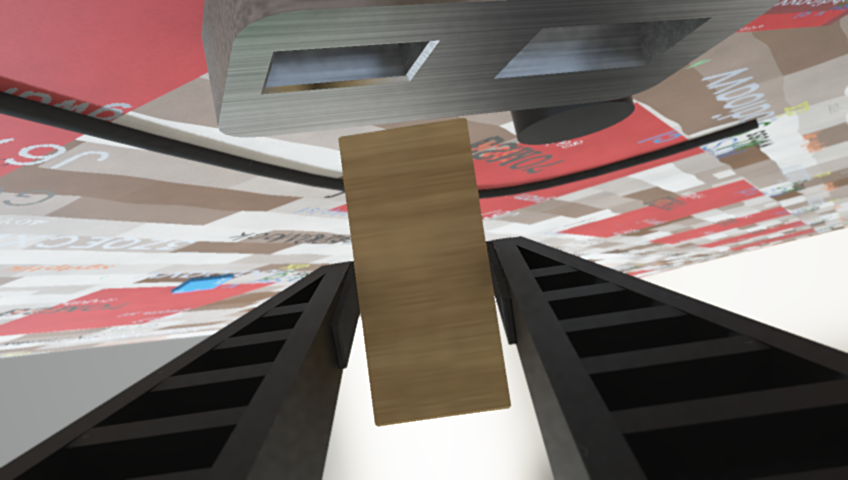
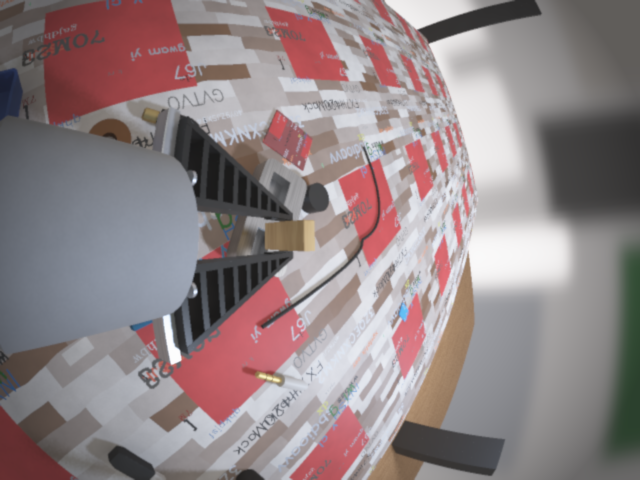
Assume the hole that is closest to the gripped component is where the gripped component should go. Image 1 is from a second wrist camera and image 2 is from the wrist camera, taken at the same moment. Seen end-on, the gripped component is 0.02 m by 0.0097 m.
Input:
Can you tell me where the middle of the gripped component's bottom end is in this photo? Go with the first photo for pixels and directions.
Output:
[404, 135]

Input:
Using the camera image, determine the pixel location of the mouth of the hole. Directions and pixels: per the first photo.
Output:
[348, 68]

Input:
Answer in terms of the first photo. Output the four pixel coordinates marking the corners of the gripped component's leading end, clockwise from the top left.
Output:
[337, 136], [466, 116], [466, 134], [347, 153]

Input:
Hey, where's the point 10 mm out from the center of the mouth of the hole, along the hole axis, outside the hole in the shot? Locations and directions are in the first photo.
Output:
[360, 125]

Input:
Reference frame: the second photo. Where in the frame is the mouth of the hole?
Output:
[261, 245]

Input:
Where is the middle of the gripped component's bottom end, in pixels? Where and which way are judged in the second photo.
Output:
[270, 236]

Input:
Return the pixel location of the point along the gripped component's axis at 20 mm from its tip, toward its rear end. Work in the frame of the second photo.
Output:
[286, 236]

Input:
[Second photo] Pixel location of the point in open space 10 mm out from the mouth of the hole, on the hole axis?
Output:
[268, 245]

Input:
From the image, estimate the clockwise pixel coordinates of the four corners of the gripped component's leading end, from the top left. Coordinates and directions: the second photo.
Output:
[264, 223], [275, 223], [275, 249], [264, 249]

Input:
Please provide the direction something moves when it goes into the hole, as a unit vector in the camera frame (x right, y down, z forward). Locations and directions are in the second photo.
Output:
[-0.73, 0.07, 0.68]

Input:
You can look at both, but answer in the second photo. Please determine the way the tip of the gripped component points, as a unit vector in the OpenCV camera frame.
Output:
[-0.72, 0.00, 0.70]

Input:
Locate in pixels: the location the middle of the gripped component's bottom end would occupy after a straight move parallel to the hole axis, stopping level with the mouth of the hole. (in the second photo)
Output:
[260, 237]

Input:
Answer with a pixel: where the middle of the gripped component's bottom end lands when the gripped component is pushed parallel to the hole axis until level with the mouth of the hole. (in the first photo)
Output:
[387, 56]

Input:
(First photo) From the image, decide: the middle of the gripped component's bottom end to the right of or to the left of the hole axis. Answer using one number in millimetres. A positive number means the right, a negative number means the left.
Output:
6.6

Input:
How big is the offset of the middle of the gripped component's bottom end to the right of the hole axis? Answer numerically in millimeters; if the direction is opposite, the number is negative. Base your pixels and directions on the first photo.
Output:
6.6

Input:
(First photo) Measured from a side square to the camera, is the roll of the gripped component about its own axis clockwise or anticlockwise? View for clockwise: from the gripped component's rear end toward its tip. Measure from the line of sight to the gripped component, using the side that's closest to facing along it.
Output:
anticlockwise

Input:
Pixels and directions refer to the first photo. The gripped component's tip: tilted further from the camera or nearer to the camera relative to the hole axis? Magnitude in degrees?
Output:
further, 0.9 degrees

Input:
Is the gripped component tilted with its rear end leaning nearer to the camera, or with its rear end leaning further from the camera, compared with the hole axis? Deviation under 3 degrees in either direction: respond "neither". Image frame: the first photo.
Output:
neither

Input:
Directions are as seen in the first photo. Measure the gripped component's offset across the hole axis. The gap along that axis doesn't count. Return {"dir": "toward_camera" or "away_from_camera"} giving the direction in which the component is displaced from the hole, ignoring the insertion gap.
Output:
{"dir": "toward_camera"}

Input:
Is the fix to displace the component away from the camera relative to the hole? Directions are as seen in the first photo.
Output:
Yes

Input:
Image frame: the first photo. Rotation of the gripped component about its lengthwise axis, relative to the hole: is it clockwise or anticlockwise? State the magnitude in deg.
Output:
anticlockwise, 21.9 degrees

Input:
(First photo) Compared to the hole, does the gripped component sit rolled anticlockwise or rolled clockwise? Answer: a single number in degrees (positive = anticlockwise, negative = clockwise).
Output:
21.9

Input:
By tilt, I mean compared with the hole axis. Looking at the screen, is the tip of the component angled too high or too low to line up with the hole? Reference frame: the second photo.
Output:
Too high
